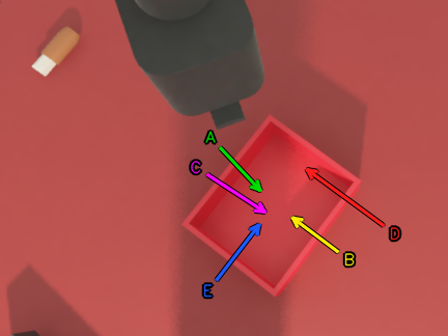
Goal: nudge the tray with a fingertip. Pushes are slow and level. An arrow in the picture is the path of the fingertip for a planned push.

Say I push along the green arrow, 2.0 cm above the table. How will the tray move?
It slides along with almost no turn.
